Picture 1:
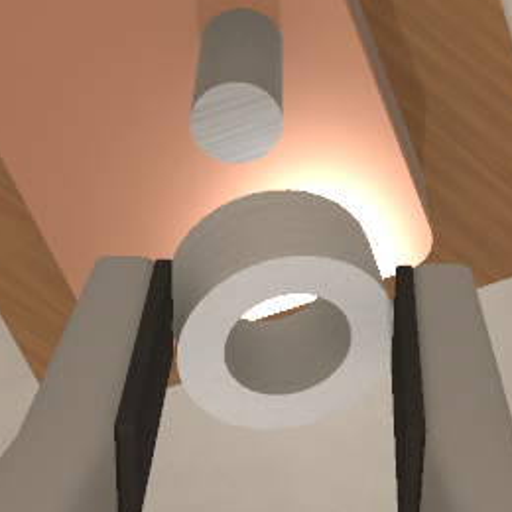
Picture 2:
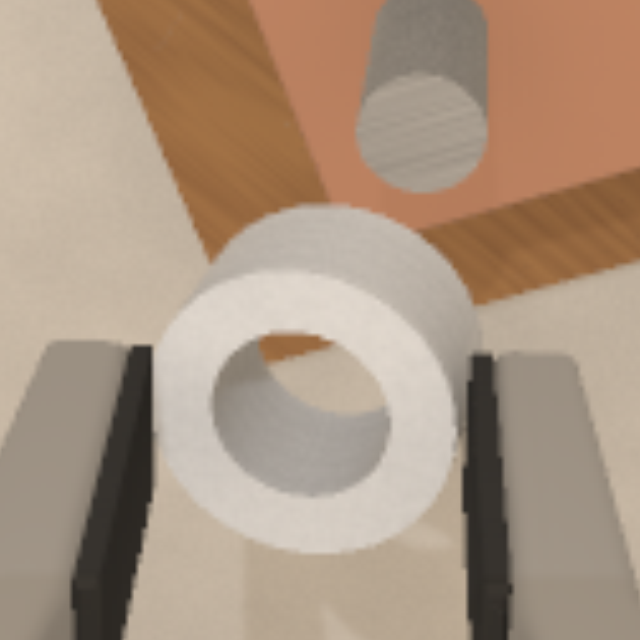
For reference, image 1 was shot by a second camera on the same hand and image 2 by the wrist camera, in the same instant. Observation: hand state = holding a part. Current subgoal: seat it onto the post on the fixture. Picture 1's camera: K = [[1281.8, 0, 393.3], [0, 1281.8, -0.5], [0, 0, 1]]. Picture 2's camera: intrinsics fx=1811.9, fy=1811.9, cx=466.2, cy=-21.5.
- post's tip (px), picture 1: (236, 123)
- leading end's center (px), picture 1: (271, 273)
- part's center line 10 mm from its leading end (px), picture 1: (285, 330)
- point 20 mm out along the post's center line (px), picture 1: (231, 198)
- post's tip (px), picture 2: (421, 134)
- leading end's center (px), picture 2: (339, 337)
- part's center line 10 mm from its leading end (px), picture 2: (308, 399)
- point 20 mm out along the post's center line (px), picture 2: (412, 229)
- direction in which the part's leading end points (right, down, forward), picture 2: [0.17, -0.29, 0.94]
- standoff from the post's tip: 37.6 mm
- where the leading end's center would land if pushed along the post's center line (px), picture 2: (369, 137)
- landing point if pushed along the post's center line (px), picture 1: (273, 119)

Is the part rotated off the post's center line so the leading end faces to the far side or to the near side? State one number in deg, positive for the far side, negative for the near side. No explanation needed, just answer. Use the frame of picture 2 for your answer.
3

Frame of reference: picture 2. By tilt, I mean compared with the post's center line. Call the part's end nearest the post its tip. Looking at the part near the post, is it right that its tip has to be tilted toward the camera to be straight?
Yes

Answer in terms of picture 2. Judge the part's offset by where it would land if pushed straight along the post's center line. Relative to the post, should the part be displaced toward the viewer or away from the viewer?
Toward the viewer

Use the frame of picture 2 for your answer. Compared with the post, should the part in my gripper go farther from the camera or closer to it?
It should go closer to the camera.

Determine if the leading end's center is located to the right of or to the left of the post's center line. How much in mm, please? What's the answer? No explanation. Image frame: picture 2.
5.2 mm left

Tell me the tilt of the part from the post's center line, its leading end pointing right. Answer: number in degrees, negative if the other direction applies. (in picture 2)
9

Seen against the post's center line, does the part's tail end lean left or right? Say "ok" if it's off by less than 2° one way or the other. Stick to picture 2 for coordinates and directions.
left
